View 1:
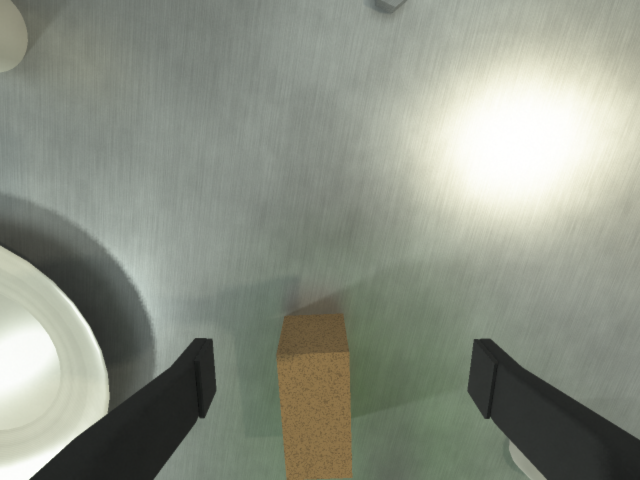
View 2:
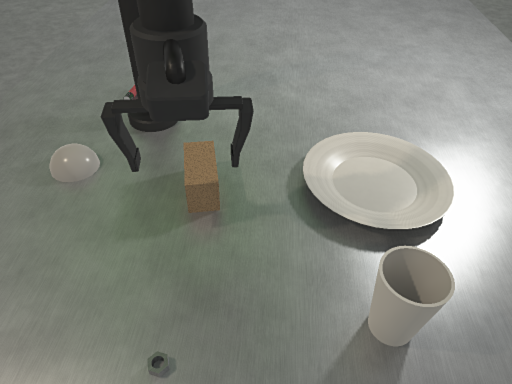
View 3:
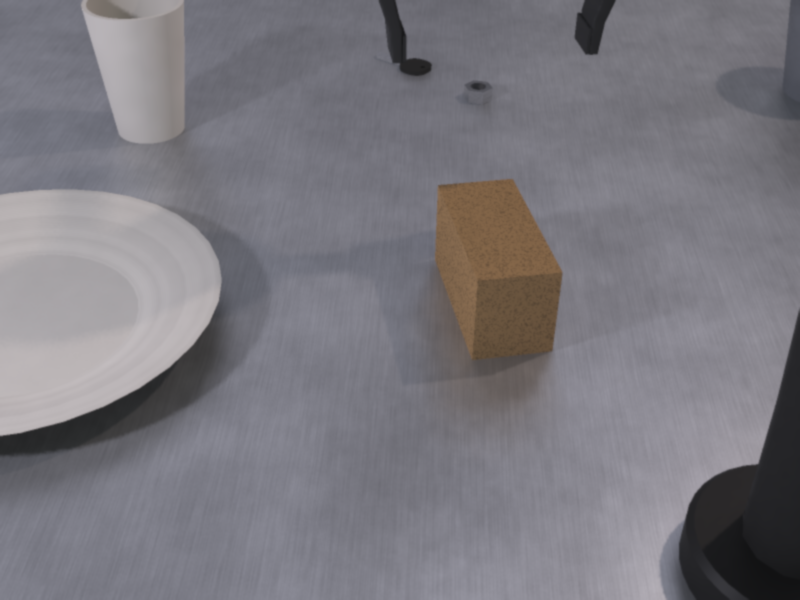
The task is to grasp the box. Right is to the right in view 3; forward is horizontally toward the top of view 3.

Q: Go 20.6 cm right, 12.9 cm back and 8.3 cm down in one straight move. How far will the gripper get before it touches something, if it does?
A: All the way
